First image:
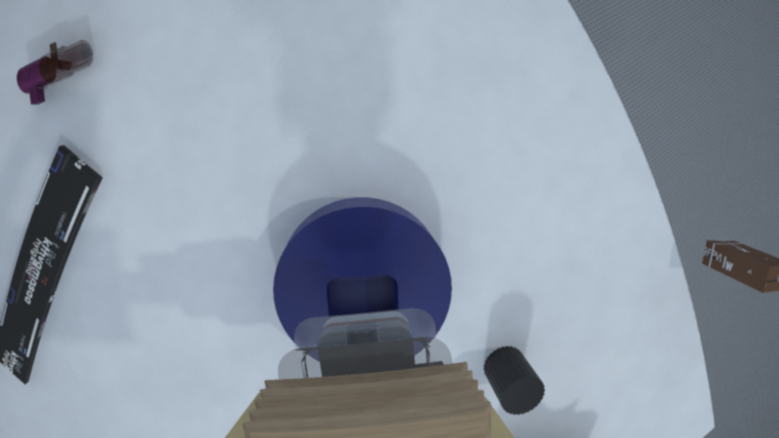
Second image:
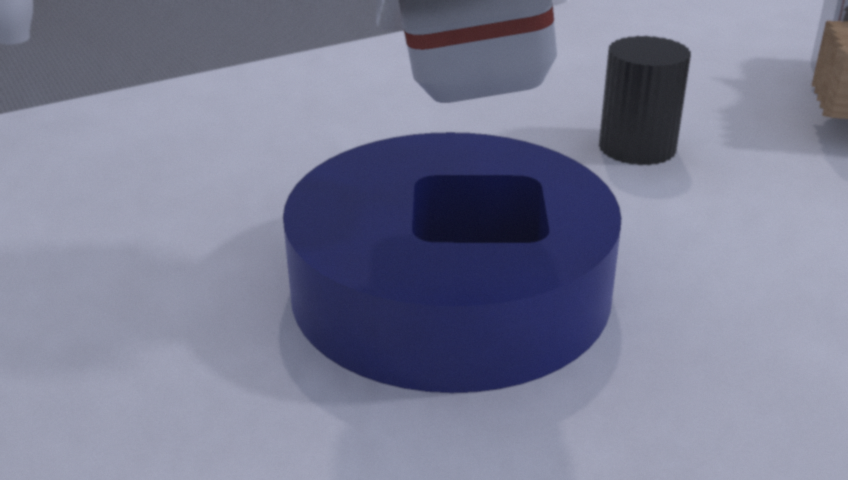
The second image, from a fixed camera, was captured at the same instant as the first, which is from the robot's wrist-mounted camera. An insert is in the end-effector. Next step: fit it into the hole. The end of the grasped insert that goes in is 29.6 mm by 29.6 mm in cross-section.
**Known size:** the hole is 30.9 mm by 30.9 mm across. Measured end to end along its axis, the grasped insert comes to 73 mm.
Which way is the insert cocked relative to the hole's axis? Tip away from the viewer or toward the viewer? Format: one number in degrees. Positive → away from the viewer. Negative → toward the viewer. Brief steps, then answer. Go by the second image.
If it were straight, the insert would be seen about 67° from end-on
It's seen about 66° from end-on
Its tail end leans 67 - 66 = 1° toward the viewer, so its tip points away from the viewer
Answer: +1

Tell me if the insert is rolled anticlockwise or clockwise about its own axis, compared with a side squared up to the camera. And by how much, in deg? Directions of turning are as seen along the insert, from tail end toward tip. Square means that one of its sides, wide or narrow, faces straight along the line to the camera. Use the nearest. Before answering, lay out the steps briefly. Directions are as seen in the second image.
Across its tip, its midline runs from (431, 82) to (538, 64)
Square to the camera, that would run from (431, 81) to (538, 64)
So it's rolled about 1° anticlockwise
Answer: 1 degree anticlockwise

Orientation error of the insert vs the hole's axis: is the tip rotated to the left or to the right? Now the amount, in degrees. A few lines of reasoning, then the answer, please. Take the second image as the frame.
Tip at (484, 73)
10 mm back along its center line: (478, 29)
If it were straight, that would be at (486, 28)
The difference has a component of 7.5 px to the left
At about 4.77 px/mm, that's 7.5 / 4.77 = 1.6 mm
Its tail end leans asin(1.6 / 10) = 9° that way, so its tip points to the right
Answer: 9 degrees right

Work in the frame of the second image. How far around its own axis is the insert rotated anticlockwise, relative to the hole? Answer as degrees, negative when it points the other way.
+3

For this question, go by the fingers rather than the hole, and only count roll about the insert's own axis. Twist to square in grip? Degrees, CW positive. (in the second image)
+7°

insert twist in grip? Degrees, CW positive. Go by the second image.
-7°
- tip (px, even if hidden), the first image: (368, 347)
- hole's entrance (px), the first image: (363, 309)
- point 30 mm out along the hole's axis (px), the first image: (365, 342)
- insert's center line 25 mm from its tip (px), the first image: (368, 375)
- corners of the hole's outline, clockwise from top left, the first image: (325, 278), (397, 274), (399, 337), (331, 342)
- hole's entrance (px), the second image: (479, 207)
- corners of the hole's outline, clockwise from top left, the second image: (414, 174), (540, 175), (551, 243), (411, 242)
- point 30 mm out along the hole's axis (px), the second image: (482, 87)
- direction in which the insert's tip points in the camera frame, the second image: [0.17, 0.82, 0.55]
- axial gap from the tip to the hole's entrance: 33.1 mm
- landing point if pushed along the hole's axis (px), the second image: (480, 205)
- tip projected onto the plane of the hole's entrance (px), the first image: (365, 310)
